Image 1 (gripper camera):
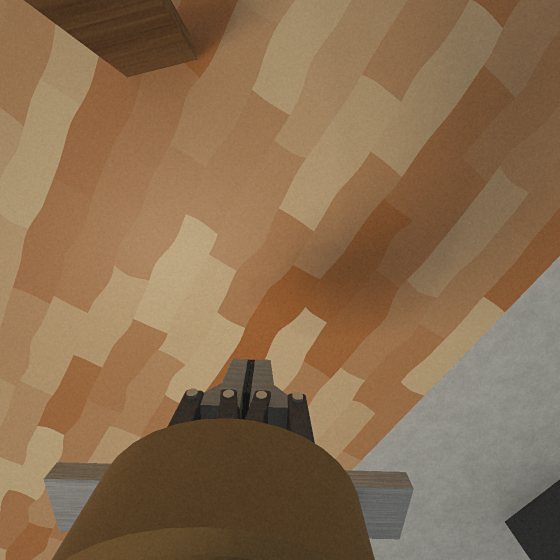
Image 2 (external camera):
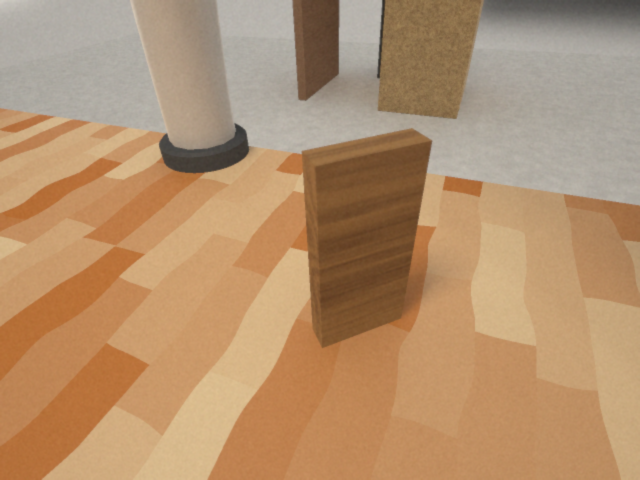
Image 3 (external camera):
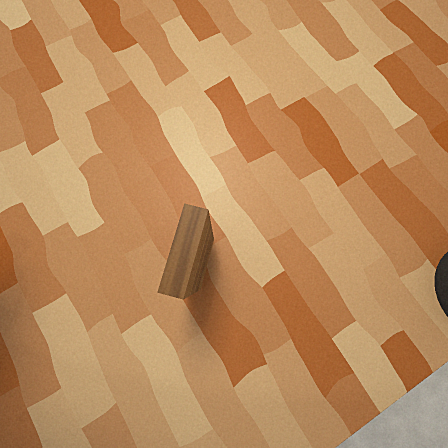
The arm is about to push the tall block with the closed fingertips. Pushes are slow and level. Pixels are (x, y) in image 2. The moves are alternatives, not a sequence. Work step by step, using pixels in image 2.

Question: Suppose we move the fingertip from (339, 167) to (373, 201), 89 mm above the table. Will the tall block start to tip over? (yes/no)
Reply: Center of mass: (361, 251)
The push is 89 mm up, and the edge of the base is 7 mm past the center of mass.
Tipping takes table friction over about 0.1, and most tables have more.
Answer: yes

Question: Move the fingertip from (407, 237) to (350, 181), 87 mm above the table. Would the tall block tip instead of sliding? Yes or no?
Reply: Center of mass: (361, 251)
The push is 87 mm up, and the edge of the base is 7 mm past the center of mass.
Tipping takes table friction over about 0.1, and most tables have more.
Answer: Yes
